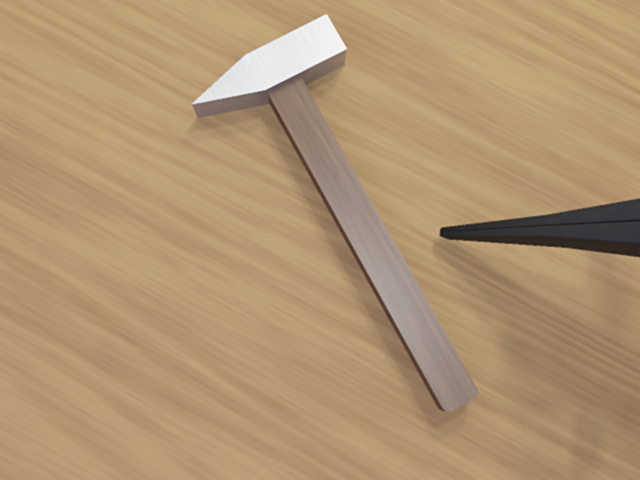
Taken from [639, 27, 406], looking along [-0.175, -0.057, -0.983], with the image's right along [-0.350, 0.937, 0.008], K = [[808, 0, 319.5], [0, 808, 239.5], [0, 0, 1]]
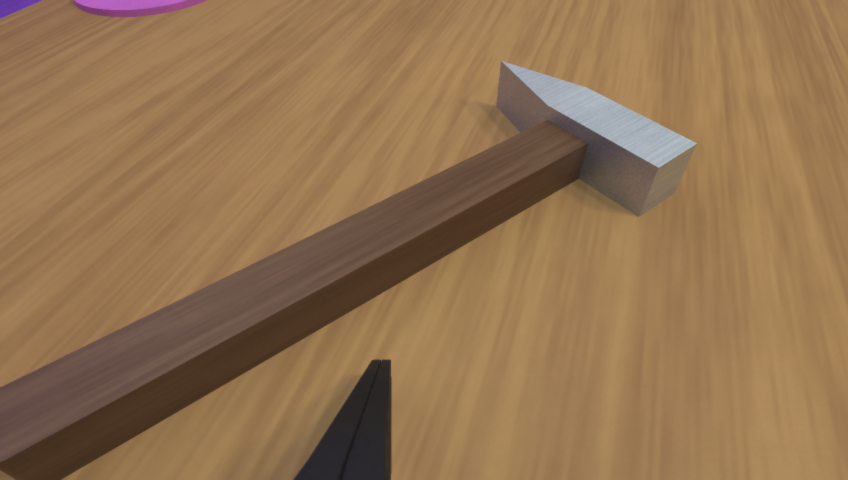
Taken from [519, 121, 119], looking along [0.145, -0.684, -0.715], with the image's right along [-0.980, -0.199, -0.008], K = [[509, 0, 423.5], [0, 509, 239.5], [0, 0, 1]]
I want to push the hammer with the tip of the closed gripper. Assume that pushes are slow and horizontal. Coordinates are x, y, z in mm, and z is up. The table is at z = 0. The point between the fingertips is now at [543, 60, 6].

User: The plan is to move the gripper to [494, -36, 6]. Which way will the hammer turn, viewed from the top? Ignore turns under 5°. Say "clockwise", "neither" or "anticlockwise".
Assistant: neither
